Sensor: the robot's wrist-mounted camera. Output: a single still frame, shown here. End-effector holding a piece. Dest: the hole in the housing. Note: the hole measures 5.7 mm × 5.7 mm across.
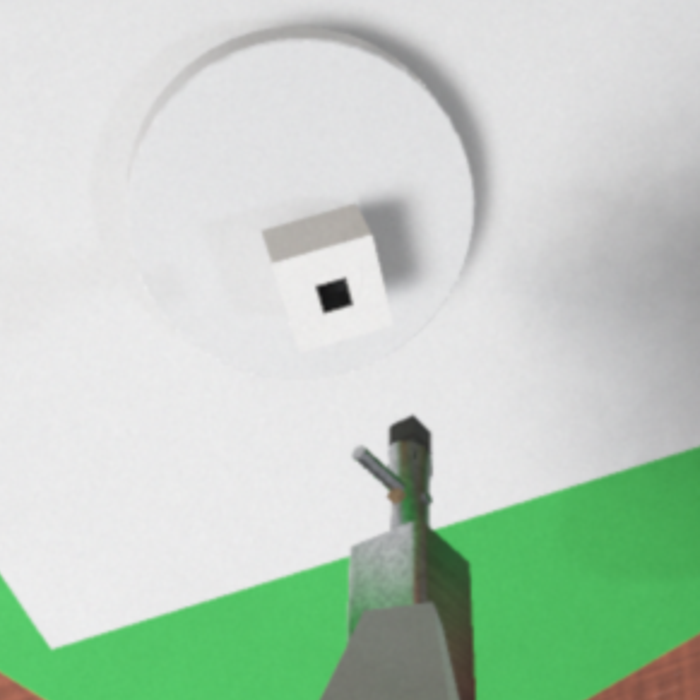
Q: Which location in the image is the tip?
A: (410, 426)

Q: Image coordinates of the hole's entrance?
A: (334, 295)

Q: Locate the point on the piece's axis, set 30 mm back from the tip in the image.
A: (411, 584)

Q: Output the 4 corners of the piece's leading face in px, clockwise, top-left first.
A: (391, 424), (413, 413), (428, 428), (406, 438)

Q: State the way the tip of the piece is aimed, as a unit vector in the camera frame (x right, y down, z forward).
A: [-0.02, -0.83, 0.56]

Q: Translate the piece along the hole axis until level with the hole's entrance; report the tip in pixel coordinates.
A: (370, 335)

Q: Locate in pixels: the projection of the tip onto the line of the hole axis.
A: (370, 385)

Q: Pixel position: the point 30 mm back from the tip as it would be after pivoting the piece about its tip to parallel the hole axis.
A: (461, 545)

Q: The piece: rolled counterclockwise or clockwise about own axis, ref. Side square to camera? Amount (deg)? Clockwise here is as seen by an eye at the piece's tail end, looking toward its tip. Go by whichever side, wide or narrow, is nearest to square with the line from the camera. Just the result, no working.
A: counterclockwise, 33.6°

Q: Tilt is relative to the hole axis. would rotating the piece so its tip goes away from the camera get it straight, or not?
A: yes

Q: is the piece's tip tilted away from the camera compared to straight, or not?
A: no

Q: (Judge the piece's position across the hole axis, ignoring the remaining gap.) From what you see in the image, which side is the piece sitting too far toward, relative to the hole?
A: The right

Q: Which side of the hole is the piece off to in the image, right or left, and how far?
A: Right, 3.2 mm

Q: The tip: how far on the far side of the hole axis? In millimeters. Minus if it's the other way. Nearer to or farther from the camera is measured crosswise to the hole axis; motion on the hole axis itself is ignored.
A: 9.9

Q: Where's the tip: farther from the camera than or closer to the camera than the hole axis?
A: farther

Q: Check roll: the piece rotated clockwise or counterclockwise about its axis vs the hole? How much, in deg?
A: counterclockwise, 24.4°

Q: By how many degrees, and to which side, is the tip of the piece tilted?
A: 16.9° to the right

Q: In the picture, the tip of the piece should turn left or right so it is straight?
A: left
